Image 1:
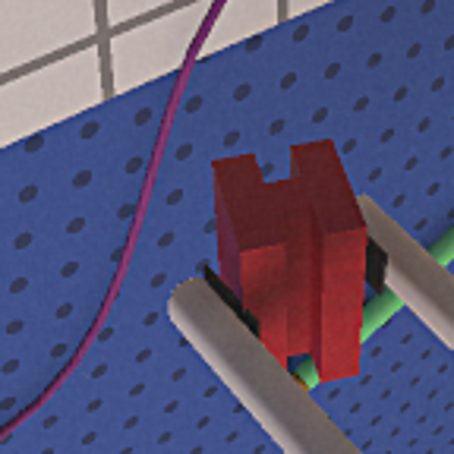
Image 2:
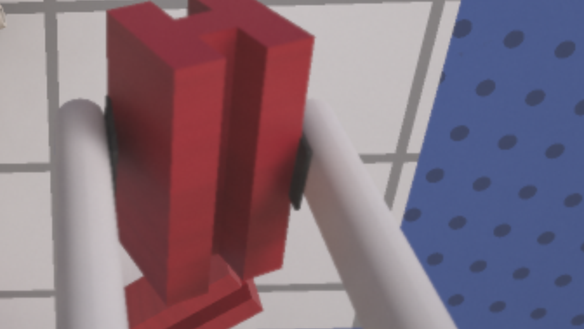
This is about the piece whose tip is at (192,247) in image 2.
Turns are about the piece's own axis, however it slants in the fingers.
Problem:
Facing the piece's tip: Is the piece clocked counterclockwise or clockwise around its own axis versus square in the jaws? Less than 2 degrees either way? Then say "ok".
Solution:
Clockwise

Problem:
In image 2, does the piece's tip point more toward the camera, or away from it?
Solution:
Away

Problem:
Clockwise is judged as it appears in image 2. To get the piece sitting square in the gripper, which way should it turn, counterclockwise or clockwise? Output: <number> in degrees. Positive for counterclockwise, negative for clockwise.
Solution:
-21

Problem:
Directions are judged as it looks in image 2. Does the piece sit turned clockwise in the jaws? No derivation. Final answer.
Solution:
No

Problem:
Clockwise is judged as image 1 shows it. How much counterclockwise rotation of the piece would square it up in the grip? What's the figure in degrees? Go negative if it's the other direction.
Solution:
21
